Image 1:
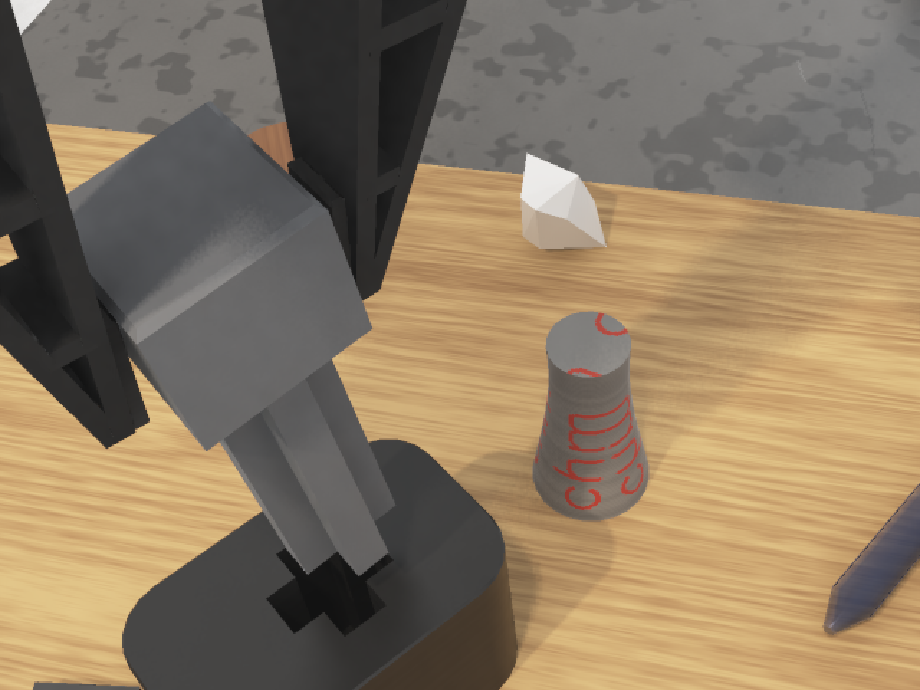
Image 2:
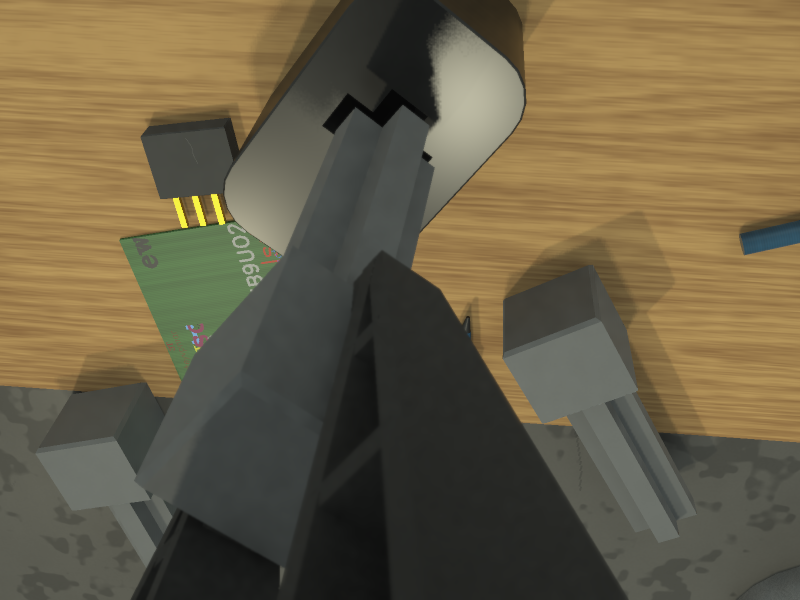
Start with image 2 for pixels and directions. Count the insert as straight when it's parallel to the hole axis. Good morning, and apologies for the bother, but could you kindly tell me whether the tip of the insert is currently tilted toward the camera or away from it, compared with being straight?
Toward

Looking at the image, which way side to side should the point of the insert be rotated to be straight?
Left

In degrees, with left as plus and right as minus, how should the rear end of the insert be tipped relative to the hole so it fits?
-2°

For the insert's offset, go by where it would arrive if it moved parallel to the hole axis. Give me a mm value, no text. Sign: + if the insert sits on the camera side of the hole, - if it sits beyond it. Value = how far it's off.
4.5

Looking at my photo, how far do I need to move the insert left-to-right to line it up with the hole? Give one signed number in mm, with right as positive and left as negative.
-1.8 mm
